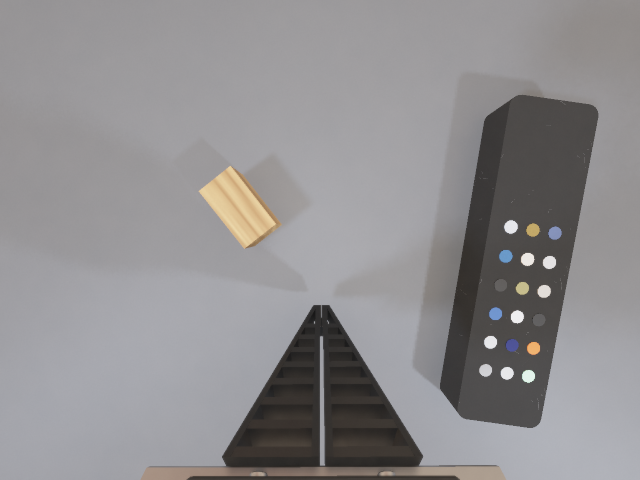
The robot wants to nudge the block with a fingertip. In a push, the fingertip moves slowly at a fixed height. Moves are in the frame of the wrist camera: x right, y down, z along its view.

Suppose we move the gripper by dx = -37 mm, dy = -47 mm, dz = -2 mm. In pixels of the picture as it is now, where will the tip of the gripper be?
(256, 227)

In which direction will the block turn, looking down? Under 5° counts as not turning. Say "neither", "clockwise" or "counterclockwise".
neither
